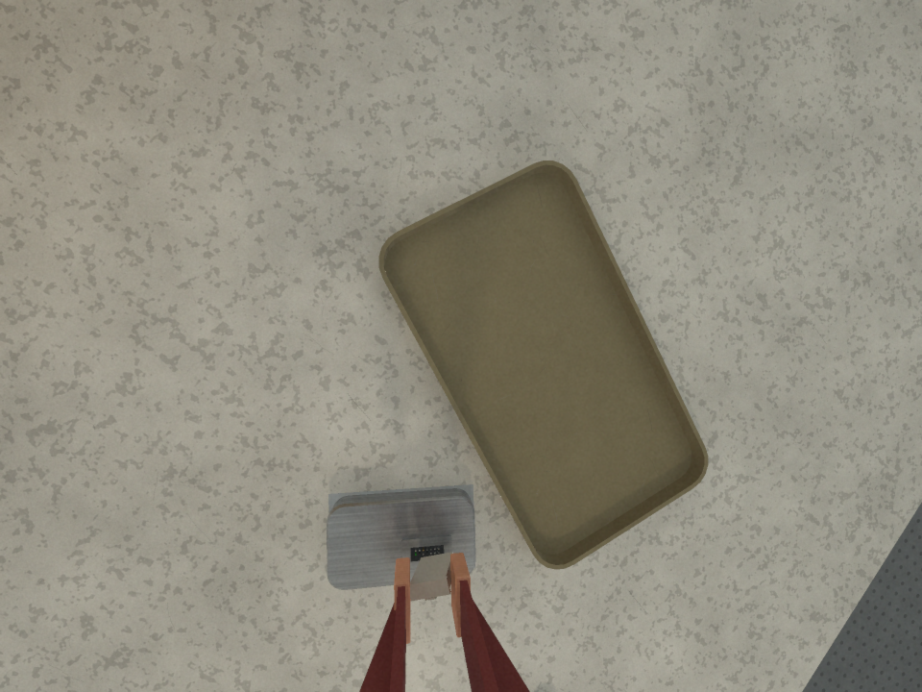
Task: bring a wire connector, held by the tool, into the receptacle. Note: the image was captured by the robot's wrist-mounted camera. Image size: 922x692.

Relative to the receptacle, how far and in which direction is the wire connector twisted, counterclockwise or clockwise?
It's twisted 12° counterclockwise.
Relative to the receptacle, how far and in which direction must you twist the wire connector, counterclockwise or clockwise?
Twist it 12° clockwise.
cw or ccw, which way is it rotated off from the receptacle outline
ccw
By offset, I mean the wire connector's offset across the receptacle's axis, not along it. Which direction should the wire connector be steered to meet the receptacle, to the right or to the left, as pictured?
It should be steered to the left.
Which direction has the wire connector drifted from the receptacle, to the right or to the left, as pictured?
It has drifted to the right.
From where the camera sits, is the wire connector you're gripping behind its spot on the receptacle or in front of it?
Behind
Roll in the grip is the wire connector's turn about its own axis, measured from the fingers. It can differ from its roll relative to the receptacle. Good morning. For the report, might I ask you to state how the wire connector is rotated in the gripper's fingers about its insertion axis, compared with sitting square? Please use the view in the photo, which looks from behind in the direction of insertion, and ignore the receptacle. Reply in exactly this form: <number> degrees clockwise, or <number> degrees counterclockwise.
12 degrees counterclockwise
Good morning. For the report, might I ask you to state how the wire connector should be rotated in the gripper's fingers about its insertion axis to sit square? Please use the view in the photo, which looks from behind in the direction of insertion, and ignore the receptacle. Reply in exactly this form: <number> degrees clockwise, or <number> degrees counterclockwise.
12 degrees clockwise
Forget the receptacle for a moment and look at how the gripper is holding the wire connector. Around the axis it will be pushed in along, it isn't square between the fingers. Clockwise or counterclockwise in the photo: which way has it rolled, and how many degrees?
counterclockwise, 12 degrees
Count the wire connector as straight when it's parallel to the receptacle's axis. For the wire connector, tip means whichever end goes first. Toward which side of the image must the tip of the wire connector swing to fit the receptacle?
Left
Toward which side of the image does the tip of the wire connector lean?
Right
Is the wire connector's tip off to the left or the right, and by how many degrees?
The right, 14°
